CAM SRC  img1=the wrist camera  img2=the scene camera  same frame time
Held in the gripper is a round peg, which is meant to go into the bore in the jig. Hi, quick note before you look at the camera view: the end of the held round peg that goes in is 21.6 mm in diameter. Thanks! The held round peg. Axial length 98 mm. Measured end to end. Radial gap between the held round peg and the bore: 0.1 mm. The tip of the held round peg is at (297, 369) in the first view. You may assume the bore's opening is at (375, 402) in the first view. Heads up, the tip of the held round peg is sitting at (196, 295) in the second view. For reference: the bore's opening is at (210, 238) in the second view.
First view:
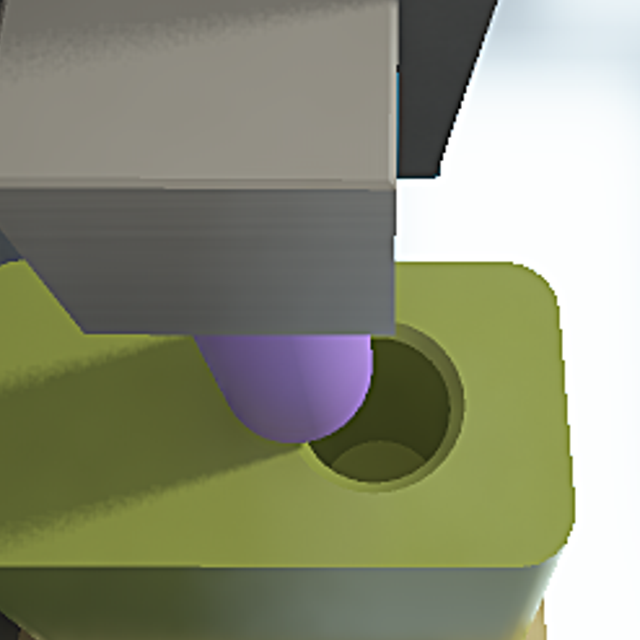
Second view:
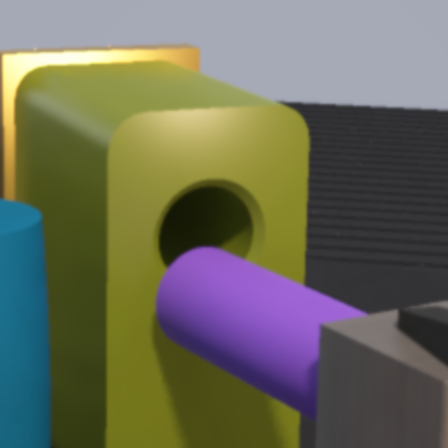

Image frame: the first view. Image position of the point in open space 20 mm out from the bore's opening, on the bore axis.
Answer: (372, 345)
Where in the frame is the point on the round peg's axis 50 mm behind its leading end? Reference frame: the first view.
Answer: (264, 246)
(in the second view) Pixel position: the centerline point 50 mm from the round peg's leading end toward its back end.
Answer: (334, 364)
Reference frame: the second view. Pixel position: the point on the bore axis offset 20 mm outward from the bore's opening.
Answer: (250, 263)
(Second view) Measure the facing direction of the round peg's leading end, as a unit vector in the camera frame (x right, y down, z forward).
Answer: [-0.55, -0.19, 0.82]
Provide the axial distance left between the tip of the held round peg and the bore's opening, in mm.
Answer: 2.4 mm
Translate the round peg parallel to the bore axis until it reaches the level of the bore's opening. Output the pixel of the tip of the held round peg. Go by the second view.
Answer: (191, 292)
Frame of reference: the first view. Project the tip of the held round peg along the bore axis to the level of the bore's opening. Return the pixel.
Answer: (298, 376)
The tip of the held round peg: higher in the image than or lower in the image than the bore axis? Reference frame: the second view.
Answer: Lower
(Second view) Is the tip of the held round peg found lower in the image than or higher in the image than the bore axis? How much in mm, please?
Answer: Lower, 11.1 mm
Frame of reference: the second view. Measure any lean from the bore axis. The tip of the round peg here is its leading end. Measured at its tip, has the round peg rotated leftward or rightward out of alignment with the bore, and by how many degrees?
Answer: Leftward, 8°
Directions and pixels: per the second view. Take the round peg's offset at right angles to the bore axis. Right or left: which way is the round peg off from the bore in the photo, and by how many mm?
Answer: Left, 4.3 mm
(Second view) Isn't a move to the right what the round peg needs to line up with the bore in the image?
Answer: Yes
